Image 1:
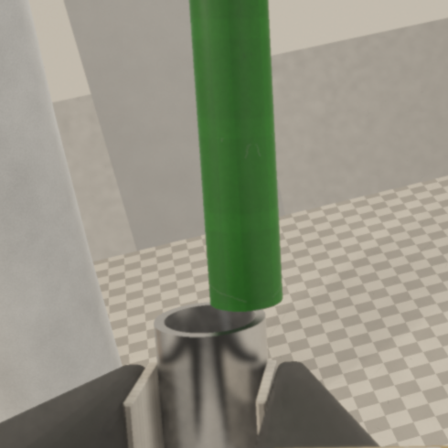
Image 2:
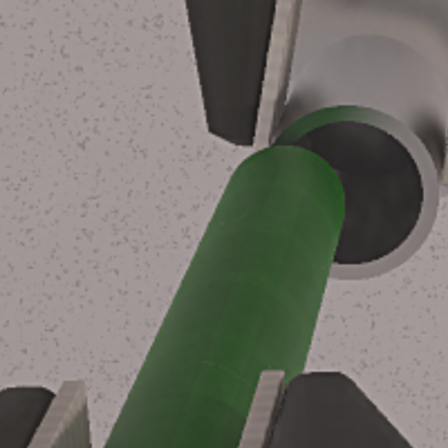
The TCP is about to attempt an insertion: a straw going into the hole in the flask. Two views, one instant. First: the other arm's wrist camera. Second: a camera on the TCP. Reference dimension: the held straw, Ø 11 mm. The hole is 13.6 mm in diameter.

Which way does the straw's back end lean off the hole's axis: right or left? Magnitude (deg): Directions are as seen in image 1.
0°
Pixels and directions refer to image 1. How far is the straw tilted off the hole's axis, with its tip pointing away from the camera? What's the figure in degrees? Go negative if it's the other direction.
+1
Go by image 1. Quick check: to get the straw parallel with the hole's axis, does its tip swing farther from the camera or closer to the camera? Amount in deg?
1° closer
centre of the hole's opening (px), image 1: [210, 318]
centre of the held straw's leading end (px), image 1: [246, 299]
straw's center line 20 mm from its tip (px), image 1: [238, 169]
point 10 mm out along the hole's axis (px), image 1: [205, 253]
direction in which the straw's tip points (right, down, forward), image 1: [0.02, 0.96, 0.26]
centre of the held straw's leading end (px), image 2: [285, 204]
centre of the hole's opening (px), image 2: [348, 193]
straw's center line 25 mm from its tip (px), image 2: [255, 286]
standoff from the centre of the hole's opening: 2.3 mm
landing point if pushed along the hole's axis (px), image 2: [287, 197]
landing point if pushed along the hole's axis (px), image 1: [247, 314]
